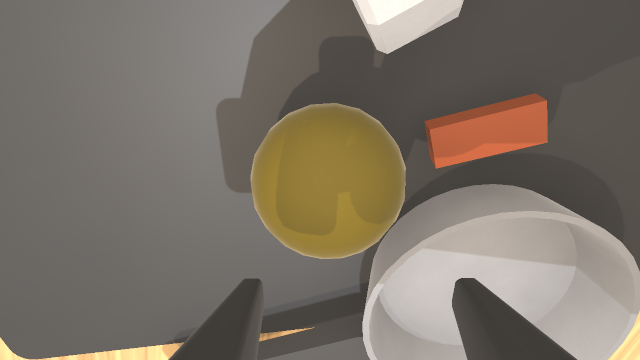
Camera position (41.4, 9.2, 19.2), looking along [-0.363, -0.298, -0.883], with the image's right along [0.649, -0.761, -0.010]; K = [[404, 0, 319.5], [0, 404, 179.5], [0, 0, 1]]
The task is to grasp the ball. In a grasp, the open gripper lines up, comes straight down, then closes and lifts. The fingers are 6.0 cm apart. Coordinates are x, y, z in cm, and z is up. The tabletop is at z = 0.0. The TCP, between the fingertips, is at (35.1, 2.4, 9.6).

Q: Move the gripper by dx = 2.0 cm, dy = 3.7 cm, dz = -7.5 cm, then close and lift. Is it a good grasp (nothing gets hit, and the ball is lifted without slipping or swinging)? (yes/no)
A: no
